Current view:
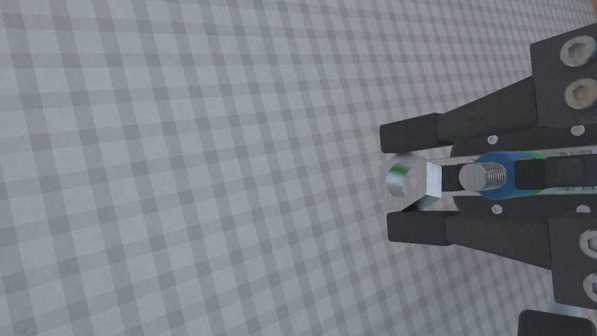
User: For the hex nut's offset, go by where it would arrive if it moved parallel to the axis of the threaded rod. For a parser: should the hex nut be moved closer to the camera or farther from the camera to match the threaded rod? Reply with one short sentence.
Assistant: It should be moved closer to the camera.
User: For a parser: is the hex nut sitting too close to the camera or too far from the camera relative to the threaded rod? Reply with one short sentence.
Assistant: It is too far from the camera.
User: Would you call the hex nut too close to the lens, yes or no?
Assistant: No
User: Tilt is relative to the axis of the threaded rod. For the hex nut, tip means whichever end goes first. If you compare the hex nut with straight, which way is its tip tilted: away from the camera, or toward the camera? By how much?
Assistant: Away from the camera, 4 degrees
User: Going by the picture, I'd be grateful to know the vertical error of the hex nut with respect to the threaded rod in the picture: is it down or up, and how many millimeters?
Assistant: Down, 0.8 mm
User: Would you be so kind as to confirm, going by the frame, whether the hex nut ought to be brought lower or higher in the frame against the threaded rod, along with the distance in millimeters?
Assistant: Higher, 0.8 mm
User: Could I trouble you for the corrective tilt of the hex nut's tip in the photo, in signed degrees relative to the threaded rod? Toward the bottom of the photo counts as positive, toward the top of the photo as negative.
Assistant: -11°
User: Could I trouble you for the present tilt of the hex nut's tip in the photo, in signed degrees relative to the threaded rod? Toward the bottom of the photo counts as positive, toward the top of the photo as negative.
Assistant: +11°
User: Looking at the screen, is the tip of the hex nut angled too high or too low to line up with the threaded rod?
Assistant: Too low
